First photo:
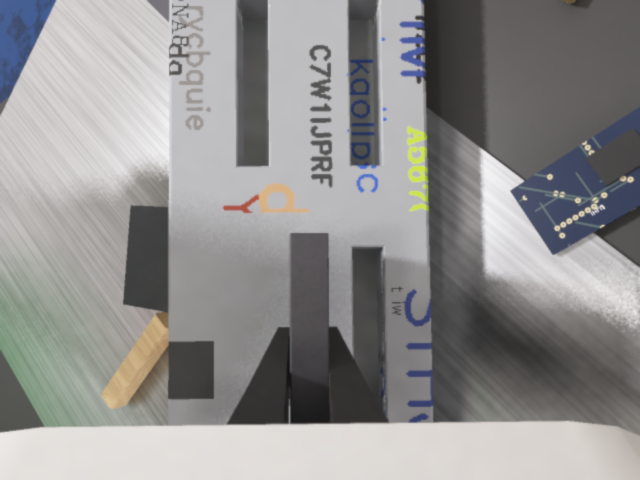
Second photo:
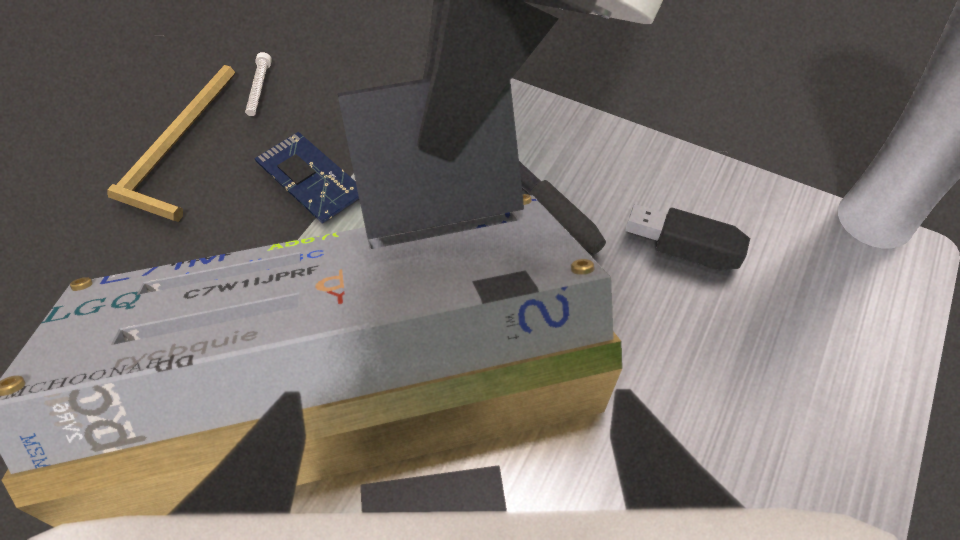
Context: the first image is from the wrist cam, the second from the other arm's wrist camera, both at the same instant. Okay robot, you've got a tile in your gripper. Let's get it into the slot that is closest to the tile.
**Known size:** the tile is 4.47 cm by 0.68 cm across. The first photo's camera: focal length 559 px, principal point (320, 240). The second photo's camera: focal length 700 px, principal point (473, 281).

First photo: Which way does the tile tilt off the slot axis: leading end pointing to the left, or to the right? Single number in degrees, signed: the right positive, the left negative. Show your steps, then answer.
Leading end at (303, 337)
30 mm back along its center line: (308, 355)
If it were straight, that would be at (302, 355)
The difference has a component of 5.5 px to the right
At about 5.34 px/mm, that's 5.5 / 5.34 = 1.0 mm
Its back end leans asin(1.0 / 30) = 2° that way, so its leading end points to the left
Final answer: -2

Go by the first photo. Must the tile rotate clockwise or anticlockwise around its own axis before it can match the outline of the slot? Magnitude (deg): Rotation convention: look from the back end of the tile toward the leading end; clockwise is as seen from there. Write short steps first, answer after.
Across its leading end, its midline runs from (289, 337) to (317, 336)
Matched to the slot, that would run from (289, 337) to (317, 336)
So it's rolled about 0°
Final answer: 0 degrees

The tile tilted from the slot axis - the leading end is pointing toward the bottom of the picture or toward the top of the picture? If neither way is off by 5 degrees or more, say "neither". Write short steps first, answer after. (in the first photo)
Leading end at (303, 337)
30 mm back along its center line: (308, 355)
If it were straight, that would be at (302, 355)
The difference has a component of 0.4 px toward the top of the picture
At about 5.39 px/mm, that's 0.4 / 5.39 = 0.1 mm
Its back end leans asin(0.1 / 30) = 0° that way
Final answer: neither

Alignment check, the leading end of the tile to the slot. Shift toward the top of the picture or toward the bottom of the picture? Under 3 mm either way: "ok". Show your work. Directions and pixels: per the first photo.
Leading end at (303, 337), slot at (369, 336)
Gap along the axis ≈ 9.1 mm
Pushed straight in, it lands at (303, 332)
Its miss has a component of 3.7 px toward the top of the picture
Scale that way ≈ 3.92 px/mm
Offset = 3.7 / 3.92 = 0.9 mm
Final answer: ok

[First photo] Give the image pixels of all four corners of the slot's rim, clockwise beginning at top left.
(352, 247), (383, 246), (387, 427), (354, 427)

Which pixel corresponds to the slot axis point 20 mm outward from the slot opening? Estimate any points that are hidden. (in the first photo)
(379, 346)

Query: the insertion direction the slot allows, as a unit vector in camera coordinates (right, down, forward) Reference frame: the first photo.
[-0.02, 0.06, 1.00]

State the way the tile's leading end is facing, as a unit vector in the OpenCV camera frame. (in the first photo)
[-0.06, 0.06, 1.00]

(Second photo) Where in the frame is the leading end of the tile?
(445, 221)

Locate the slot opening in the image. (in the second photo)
(443, 229)

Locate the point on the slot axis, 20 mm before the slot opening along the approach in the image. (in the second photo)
(434, 167)

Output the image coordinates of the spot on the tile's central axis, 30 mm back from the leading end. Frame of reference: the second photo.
(428, 115)

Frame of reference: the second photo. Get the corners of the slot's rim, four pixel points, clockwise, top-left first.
(368, 239), (511, 211), (518, 219), (370, 248)

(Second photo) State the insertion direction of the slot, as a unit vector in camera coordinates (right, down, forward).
[0.12, 0.89, 0.44]

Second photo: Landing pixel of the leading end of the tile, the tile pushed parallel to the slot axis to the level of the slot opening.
(449, 250)
